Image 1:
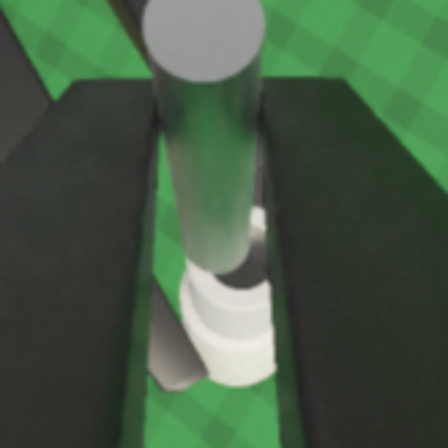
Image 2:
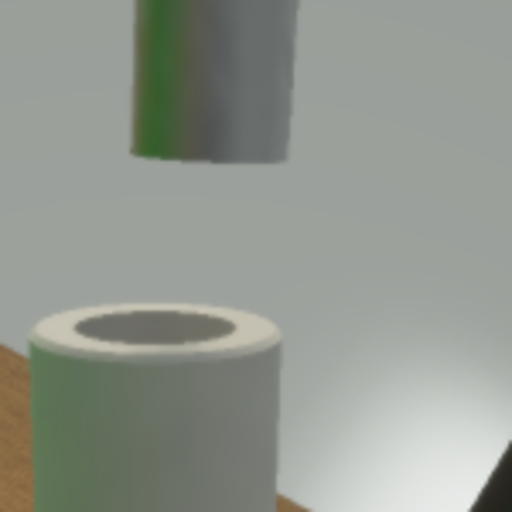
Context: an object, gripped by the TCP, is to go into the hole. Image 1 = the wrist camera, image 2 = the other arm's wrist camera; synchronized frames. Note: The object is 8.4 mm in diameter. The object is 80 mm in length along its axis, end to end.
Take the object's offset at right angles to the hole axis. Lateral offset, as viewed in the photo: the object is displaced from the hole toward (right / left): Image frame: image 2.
Right

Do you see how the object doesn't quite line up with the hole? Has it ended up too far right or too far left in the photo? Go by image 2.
It's ended up too far right.

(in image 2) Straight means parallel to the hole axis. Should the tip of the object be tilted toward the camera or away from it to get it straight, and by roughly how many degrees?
Away from the camera, 3°

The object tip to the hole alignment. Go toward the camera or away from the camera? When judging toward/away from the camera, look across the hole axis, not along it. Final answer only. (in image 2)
Away

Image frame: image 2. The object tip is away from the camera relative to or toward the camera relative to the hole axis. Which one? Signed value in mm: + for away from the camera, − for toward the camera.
-1.4
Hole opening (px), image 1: [241, 256]
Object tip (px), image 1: [216, 240]
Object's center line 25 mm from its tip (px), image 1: [214, 197]
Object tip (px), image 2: [209, 157]
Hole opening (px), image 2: [155, 327]
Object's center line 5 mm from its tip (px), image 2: [214, 53]
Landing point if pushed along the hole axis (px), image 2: [207, 332]
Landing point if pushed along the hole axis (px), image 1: [216, 257]
